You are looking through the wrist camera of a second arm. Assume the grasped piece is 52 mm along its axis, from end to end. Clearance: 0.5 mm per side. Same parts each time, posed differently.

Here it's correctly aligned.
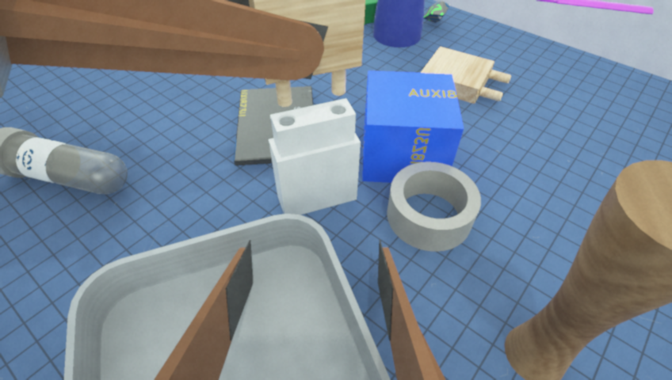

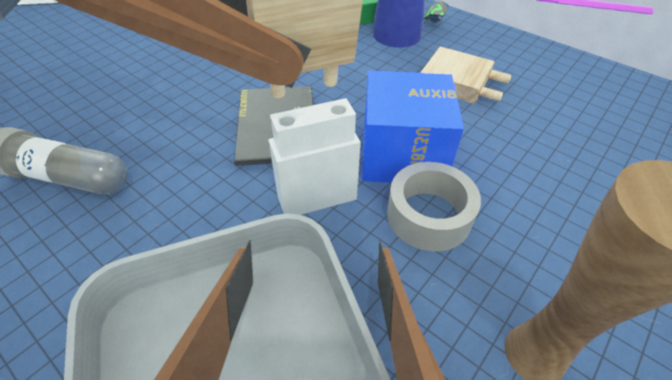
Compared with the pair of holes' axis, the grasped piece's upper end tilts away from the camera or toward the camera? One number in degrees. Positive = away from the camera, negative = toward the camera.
-10

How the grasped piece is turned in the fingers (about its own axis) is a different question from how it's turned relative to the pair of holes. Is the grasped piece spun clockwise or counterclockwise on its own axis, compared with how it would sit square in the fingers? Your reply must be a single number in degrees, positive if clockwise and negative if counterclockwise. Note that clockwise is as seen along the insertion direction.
-30

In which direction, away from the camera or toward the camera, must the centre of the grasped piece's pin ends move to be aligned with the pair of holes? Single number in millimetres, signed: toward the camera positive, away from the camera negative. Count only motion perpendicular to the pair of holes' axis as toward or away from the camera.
7.0

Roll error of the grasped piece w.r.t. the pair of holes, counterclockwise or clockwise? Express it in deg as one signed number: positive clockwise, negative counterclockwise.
-1

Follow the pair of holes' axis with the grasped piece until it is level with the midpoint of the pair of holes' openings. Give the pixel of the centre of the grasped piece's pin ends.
(305, 104)

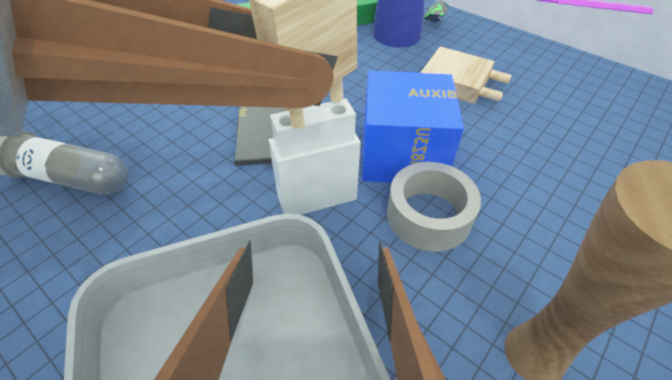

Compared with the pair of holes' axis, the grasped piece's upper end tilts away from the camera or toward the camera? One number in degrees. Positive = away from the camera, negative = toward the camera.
-1

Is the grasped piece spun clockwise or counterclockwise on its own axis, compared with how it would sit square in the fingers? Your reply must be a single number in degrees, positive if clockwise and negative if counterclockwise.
-27

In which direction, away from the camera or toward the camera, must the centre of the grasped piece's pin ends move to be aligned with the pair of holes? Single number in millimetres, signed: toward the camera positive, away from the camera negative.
0.6

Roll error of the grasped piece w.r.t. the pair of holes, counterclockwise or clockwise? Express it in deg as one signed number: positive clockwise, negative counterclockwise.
-27

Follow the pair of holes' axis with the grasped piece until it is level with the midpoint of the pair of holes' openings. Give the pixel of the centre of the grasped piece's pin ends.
(318, 113)

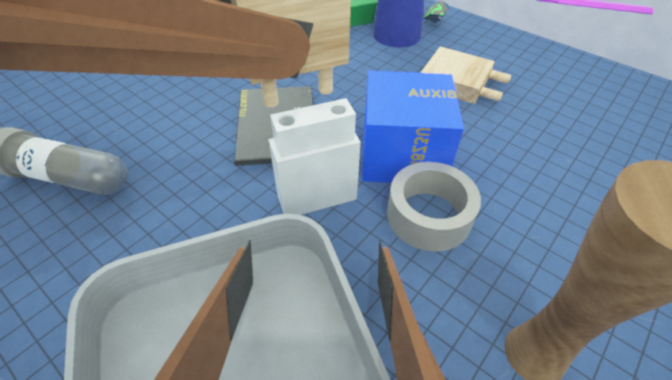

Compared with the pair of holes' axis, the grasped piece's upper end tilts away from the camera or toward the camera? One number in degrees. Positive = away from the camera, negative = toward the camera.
0

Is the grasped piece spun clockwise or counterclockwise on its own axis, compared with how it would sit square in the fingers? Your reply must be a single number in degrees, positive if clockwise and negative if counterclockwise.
0

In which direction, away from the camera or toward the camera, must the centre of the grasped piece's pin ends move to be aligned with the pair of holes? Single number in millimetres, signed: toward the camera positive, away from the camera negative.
-2.6

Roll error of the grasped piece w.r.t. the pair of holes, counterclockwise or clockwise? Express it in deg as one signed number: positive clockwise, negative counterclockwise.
-2

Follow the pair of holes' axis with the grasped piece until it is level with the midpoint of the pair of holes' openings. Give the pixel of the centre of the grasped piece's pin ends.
(300, 119)

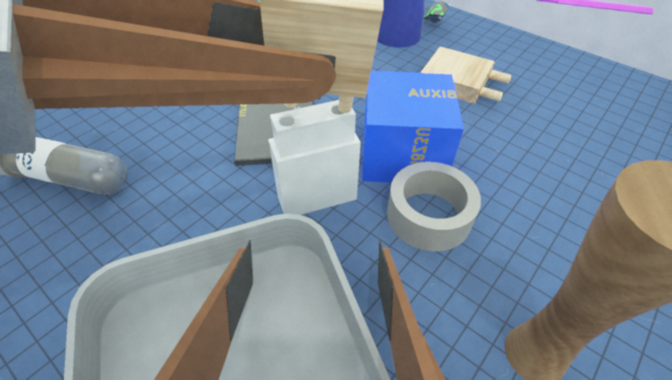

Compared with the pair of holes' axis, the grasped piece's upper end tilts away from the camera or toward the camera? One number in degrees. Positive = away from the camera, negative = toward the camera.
-13

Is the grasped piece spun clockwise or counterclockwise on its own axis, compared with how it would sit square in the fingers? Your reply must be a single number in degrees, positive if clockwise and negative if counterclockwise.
23

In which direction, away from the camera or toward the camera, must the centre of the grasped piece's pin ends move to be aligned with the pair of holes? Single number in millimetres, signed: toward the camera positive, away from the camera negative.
1.4

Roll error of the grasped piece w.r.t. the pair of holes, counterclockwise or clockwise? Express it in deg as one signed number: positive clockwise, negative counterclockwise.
23

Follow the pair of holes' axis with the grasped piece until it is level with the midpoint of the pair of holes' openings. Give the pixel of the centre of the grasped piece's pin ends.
(318, 112)

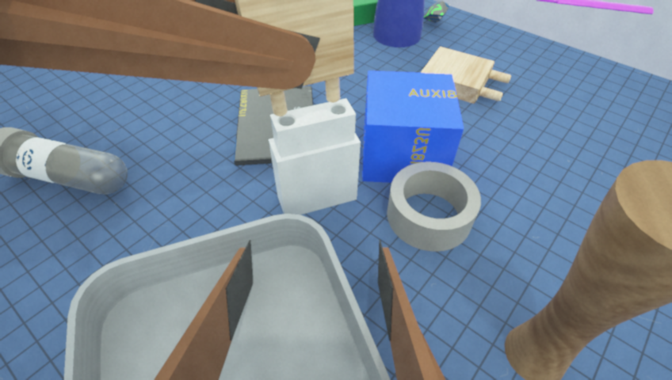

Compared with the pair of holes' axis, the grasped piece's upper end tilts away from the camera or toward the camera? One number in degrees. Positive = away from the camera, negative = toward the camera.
-1

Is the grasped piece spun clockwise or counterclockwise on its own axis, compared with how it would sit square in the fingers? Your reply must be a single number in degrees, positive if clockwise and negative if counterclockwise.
0

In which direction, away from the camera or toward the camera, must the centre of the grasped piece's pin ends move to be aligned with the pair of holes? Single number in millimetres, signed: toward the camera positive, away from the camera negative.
-0.7

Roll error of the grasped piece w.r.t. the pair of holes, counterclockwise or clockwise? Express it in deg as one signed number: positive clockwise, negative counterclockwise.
0

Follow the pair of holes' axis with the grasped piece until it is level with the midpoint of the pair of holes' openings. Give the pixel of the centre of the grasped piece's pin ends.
(307, 115)

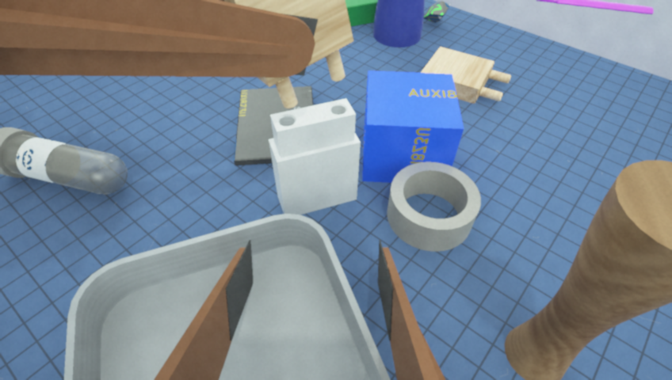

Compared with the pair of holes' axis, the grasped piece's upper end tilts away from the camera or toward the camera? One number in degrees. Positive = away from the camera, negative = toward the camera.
4

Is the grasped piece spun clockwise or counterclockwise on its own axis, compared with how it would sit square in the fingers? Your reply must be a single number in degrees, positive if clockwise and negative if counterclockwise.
-15

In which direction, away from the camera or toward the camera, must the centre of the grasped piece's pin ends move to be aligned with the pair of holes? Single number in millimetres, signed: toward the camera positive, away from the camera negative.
-1.6

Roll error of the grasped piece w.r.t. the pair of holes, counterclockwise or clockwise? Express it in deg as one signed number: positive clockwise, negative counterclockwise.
-14

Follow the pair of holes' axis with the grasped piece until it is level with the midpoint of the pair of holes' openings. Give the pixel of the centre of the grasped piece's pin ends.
(316, 116)

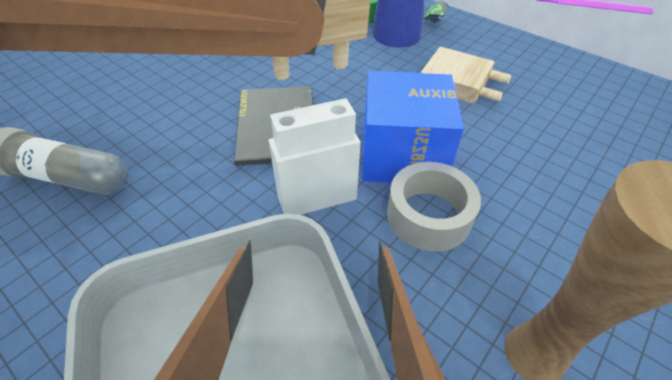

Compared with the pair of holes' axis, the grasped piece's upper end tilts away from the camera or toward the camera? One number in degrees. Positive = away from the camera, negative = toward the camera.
-6

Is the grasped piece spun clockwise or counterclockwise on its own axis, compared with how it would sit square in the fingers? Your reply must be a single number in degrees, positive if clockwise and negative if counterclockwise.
-5

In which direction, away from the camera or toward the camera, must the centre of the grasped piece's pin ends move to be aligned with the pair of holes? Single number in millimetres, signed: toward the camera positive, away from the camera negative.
-2.2

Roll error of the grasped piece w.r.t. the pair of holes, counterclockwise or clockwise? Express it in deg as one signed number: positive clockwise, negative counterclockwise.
1

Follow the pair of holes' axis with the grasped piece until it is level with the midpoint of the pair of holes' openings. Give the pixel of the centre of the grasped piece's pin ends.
(313, 117)
